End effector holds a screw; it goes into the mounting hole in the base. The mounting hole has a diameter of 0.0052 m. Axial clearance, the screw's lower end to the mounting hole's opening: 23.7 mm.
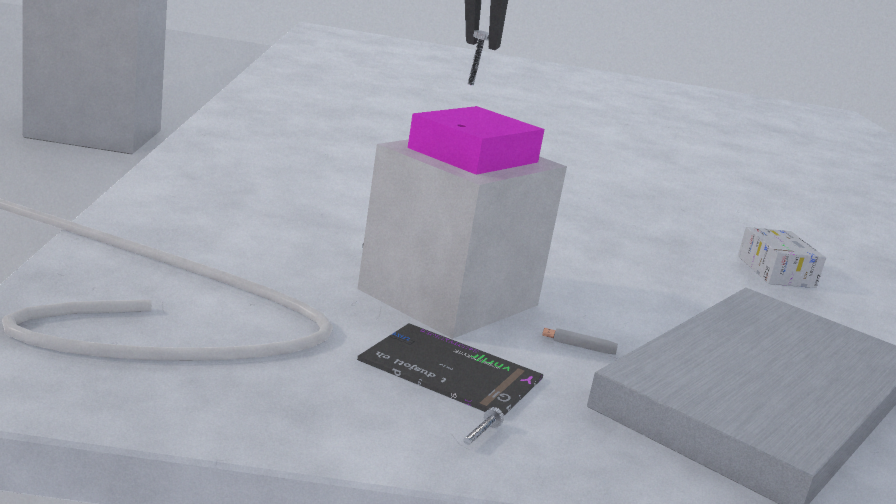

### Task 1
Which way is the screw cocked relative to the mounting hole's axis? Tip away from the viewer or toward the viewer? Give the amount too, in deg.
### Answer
2° away
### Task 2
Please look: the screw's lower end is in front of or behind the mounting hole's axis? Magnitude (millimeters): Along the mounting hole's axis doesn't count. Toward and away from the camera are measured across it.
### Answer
Can't tell exactly from this view: probably between 5 mm in front and 6 mm behind. A closer look or another angle would help.
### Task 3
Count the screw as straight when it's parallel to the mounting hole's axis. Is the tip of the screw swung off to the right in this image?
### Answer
No.
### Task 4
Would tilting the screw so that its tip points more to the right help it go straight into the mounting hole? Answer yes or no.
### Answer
yes
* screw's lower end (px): (470, 84)
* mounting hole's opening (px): (461, 125)
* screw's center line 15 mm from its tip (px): (476, 58)
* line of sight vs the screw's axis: 77°
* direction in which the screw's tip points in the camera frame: [-0.22, 0.90, 0.39]
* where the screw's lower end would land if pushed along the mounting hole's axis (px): (463, 125)
